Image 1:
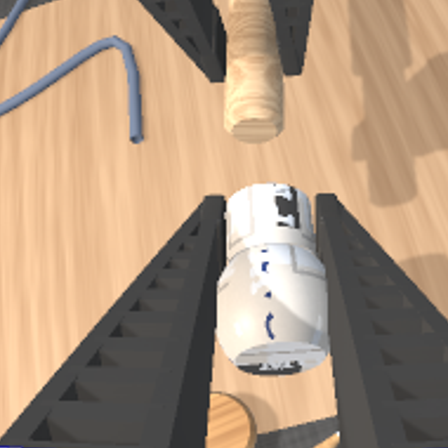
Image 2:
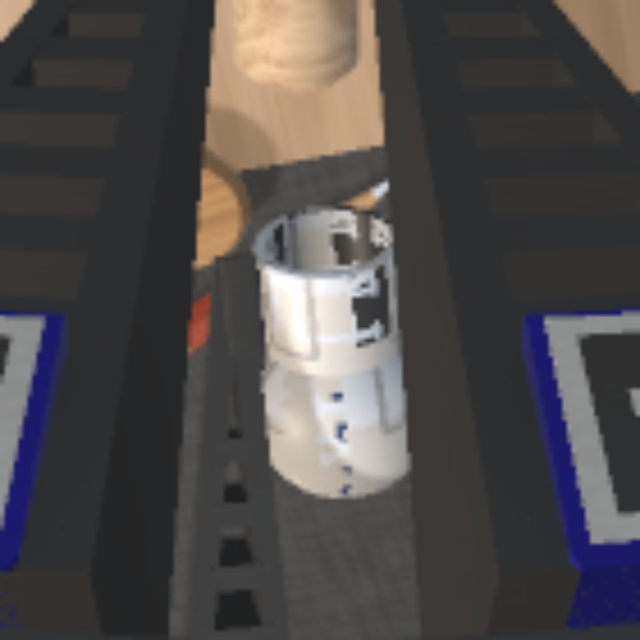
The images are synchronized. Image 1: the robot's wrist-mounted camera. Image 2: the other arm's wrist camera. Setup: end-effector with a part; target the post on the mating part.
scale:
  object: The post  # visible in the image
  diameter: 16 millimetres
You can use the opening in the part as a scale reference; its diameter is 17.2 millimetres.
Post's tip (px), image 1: [254, 131]
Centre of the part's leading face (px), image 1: [268, 208]
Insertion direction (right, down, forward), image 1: [-0.01, -0.89, 0.46]
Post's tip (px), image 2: [297, 70]
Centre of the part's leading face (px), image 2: [327, 239]
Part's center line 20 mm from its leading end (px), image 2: [338, 357]
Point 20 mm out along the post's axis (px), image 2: [298, 196]
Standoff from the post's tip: 24.9 mm
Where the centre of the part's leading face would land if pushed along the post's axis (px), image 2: [327, 83]
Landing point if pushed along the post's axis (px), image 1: [267, 122]
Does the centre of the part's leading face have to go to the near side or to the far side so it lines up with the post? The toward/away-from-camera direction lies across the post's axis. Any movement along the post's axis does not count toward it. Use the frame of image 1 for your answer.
Far side
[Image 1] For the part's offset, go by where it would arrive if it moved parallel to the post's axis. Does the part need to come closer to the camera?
No.
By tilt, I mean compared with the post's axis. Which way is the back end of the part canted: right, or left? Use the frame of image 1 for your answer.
It's canted right.
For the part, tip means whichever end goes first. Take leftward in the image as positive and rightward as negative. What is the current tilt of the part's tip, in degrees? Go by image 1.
3°
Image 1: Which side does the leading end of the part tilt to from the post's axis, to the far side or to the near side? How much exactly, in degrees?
7° to the far side
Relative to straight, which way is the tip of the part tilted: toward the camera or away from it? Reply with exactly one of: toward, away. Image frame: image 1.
away
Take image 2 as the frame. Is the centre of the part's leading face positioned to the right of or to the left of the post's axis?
Right
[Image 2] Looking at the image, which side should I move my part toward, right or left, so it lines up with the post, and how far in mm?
Left, 3.9 mm
